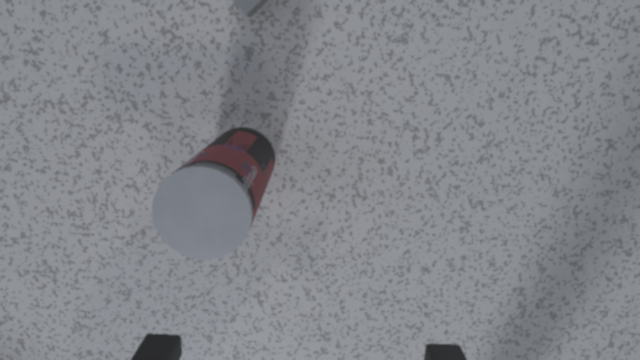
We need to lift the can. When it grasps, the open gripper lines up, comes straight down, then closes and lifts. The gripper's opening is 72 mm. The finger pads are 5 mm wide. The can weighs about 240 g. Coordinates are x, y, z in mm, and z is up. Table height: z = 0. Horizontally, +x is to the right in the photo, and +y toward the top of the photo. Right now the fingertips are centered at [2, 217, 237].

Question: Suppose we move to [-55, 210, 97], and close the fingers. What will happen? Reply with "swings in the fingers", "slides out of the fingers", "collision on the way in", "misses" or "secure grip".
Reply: secure grip
